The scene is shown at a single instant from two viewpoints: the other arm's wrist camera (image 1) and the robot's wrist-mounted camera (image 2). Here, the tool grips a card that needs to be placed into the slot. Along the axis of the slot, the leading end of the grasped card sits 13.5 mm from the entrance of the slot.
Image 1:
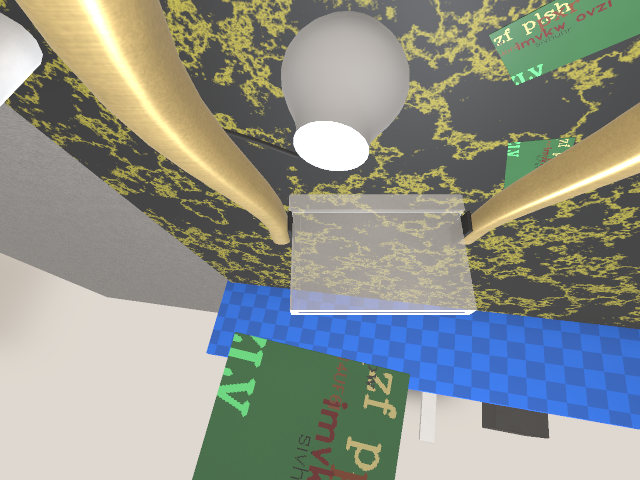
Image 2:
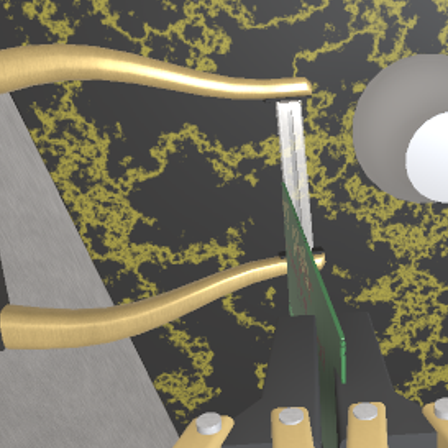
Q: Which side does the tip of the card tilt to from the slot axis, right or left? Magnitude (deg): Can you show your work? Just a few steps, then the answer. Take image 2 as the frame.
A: Tip at (287, 257)
50 mm back along its center line: (314, 344)
If it were straight, that would be at (288, 308)
The difference has a component of 25.6 px right
At about 3.82 px/mm, that's 25.6 / 3.82 = 6.7 mm
Its rear end leans asin(6.7 / 50) = 8° that way, so its tip points left
=> left, 8°
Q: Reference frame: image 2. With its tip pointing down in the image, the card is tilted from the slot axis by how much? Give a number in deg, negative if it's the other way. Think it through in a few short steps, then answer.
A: Tip at (287, 257)
50 mm back along its center line: (314, 344)
If it were straight, that would be at (288, 308)
The difference has a component of 38.7 px down in the image
At about 3.58 px/mm, that's 38.7 / 3.58 = 10.8 mm
Its rear end leans asin(10.8 / 50) = 12° that way, so its tip points up in the image
=> -12
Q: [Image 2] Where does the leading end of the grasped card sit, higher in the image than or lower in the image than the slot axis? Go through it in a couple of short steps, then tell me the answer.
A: Tip at (287, 257), slot at (296, 190)
Gap along the axis ≈ 13.5 mm
Pushed straight in, it lands at (287, 247)
Its miss has a component of 56.2 px down in the image
Scale that way ≈ 2.78 px/mm
Offset = 56.2 / 2.78 = 20.2 mm
=> lower
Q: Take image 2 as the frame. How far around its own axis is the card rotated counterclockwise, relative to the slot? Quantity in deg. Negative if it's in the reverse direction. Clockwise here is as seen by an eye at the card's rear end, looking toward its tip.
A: -1
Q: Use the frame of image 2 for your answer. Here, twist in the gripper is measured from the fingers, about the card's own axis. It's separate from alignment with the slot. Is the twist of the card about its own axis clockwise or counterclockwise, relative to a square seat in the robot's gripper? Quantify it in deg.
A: clockwise, 1°
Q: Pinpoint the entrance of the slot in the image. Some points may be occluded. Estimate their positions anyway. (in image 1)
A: (381, 312)
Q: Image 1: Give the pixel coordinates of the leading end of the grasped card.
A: (321, 352)
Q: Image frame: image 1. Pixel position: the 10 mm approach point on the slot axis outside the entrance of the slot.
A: (383, 343)
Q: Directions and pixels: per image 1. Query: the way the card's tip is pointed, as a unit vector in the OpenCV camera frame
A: [0.23, -0.93, 0.30]
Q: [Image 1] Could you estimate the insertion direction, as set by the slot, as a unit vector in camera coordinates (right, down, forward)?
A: [0.00, -0.91, 0.42]
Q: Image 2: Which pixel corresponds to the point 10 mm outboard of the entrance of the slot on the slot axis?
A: (297, 195)
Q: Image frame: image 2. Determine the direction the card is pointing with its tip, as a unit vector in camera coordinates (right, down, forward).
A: [-0.22, -0.43, 0.88]
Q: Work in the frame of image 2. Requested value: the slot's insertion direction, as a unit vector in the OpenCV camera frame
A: [-0.09, -0.23, 0.97]
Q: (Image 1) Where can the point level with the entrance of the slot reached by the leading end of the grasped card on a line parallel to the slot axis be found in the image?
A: (321, 308)
